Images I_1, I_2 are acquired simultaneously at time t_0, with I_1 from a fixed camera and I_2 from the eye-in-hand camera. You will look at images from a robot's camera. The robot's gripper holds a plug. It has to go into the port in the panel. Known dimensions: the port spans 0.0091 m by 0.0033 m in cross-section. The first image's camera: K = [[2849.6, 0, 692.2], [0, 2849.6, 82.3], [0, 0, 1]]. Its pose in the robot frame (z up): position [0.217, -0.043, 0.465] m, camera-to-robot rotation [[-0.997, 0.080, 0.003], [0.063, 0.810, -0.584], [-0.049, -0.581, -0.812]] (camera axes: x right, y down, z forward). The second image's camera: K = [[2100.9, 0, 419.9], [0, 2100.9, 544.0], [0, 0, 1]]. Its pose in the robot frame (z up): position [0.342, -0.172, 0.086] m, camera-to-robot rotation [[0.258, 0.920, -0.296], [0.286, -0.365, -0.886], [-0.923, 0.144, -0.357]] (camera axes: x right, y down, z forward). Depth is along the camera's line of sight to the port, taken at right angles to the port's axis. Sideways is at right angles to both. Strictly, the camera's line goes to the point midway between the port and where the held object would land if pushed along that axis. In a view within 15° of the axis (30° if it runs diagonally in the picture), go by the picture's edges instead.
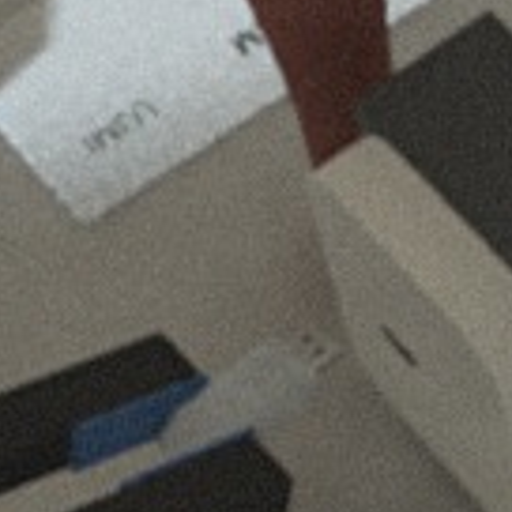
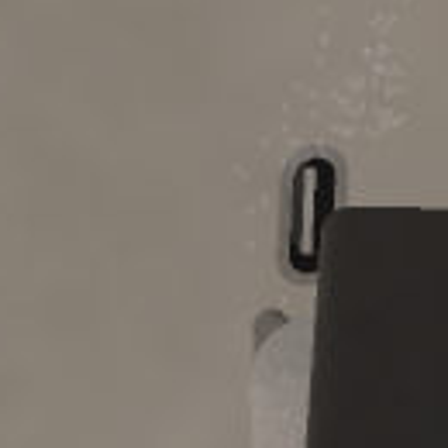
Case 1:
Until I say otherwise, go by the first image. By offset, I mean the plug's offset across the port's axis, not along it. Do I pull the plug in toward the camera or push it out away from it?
Push it out away from the camera, 2 mm.

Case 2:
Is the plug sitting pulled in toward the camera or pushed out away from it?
Pulled in toward the camera, 2 mm.

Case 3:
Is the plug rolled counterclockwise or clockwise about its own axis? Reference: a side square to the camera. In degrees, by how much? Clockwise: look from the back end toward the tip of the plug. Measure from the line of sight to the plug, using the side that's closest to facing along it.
Unclear from this view: probably between 25° counterclockwise and 62° counterclockwise. I'd look again from closer, or from another side.

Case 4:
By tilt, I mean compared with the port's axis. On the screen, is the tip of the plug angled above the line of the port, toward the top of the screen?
Yes

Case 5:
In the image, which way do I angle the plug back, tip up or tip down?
Tip down
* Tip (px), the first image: [329, 337]
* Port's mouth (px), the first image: [399, 346]
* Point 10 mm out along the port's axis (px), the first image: [353, 379]
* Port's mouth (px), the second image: [312, 216]
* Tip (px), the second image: [269, 362]
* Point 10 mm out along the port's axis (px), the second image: [361, 275]
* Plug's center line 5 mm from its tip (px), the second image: [295, 392]
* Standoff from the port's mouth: 10 mm
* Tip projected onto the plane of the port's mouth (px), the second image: [227, 301]
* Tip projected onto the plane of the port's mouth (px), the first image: [373, 305]
